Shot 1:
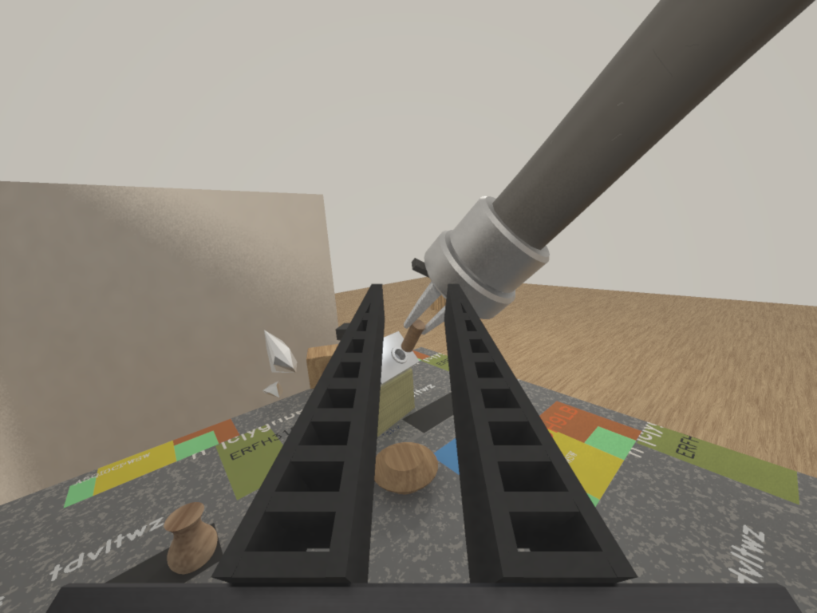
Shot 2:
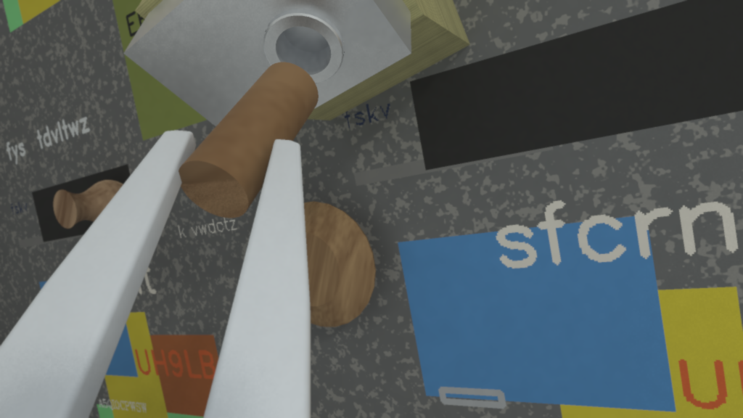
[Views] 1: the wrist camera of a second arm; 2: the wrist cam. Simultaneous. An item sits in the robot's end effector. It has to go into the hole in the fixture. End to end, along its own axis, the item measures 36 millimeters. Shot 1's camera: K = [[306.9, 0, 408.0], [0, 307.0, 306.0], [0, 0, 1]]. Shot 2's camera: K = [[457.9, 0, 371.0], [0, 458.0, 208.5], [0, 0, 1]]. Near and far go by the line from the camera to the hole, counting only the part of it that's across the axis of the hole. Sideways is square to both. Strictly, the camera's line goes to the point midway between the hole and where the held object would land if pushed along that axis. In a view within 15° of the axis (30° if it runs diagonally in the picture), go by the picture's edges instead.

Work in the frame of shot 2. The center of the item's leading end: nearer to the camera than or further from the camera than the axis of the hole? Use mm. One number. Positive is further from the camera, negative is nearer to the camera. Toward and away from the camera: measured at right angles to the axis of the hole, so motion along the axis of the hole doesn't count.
0.4
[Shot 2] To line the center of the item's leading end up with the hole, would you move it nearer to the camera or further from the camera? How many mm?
nearer, 0.4 mm
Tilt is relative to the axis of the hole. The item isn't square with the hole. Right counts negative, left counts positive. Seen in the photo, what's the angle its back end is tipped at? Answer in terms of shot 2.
15°
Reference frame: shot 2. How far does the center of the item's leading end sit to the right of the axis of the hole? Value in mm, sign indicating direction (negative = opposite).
-1.0
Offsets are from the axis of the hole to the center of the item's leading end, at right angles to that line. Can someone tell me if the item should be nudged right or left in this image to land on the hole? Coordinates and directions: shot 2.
It should be nudged right.
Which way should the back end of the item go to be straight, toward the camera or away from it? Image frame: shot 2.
Away from the camera, by 2°.
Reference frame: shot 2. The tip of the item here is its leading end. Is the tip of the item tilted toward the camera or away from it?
away
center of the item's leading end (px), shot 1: (406, 347)
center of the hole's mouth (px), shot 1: (400, 354)
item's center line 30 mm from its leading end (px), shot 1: (416, 328)
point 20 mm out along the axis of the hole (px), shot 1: (410, 345)
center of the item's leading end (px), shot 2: (290, 89)
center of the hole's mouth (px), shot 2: (303, 51)
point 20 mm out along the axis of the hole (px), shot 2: (292, 102)
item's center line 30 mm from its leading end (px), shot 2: (229, 168)
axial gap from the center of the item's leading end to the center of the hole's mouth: 15.3 mm
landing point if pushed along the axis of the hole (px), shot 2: (299, 51)
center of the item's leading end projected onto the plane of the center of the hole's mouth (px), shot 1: (399, 354)
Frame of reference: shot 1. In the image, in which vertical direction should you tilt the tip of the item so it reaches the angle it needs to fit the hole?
Up
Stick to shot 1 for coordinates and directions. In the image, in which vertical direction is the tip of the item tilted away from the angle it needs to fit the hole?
Down
